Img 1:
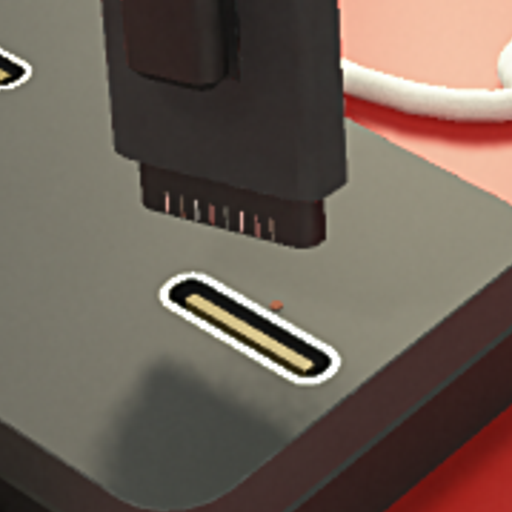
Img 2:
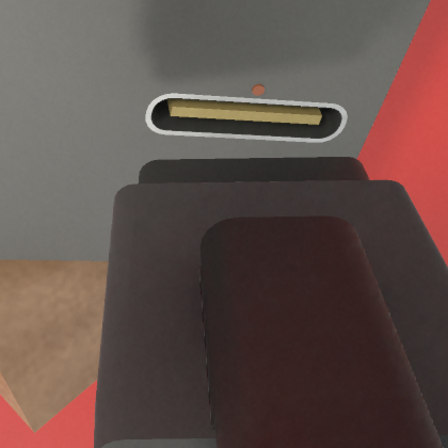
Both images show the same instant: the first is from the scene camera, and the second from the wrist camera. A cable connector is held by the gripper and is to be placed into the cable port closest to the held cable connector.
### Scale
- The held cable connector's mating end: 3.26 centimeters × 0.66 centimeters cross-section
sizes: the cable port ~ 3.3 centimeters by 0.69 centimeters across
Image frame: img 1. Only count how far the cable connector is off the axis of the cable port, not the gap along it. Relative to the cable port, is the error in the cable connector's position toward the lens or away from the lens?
Away from the lens
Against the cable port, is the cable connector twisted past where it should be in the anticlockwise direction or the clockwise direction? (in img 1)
anticlockwise
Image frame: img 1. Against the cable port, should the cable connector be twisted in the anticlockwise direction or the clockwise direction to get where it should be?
clockwise
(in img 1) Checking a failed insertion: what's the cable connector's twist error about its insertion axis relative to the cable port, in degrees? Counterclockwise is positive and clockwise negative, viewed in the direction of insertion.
10°
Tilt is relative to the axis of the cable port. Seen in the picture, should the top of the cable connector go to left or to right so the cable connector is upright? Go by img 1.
left
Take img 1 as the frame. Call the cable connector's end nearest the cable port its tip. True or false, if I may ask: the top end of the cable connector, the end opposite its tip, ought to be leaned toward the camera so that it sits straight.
True
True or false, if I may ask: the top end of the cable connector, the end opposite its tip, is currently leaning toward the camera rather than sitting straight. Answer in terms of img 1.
False
